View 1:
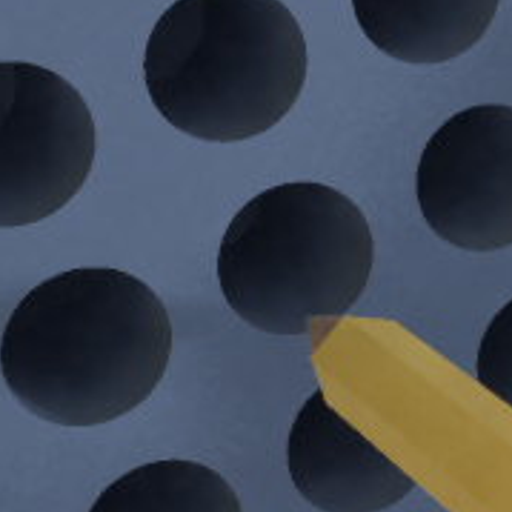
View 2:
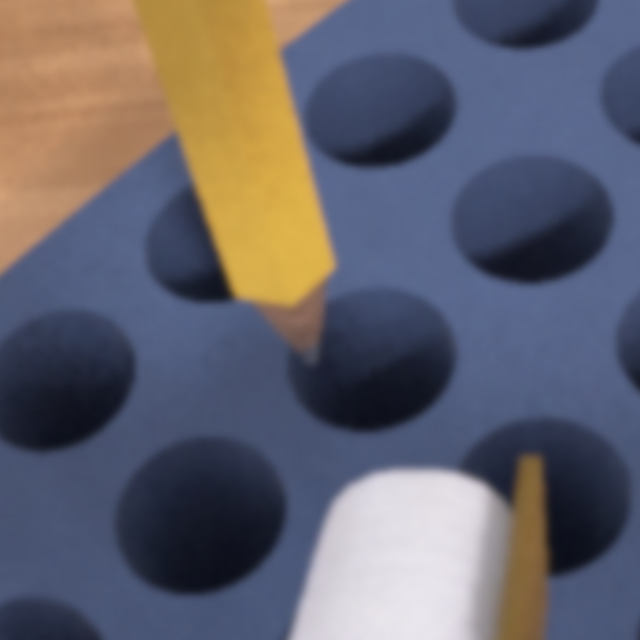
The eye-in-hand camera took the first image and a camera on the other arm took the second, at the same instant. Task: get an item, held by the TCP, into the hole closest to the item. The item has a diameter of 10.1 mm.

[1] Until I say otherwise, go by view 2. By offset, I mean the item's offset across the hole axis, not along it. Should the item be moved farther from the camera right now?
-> Yes
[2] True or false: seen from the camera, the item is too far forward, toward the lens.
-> True
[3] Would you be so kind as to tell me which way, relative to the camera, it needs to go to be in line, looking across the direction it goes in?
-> Away from the camera
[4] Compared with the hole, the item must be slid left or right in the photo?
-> Right
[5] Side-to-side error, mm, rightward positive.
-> -5.5 mm
